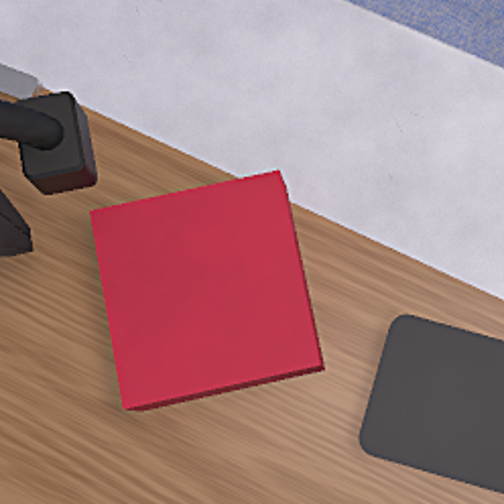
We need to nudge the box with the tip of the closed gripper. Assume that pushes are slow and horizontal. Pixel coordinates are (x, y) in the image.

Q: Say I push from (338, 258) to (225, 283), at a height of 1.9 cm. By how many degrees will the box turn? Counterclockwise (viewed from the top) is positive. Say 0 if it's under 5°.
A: 0
